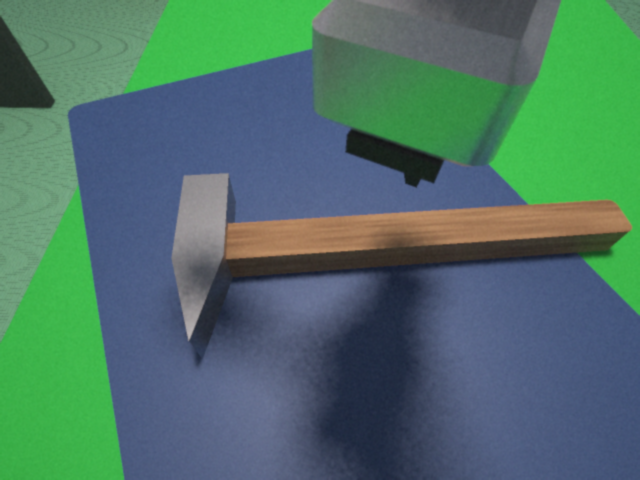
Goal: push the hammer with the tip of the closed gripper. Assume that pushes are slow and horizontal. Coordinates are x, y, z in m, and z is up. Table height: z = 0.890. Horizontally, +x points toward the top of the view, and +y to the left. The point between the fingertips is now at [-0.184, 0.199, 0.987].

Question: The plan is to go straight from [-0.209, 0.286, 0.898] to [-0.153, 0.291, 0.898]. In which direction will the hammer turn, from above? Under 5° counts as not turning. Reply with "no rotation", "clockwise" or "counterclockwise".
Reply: no rotation
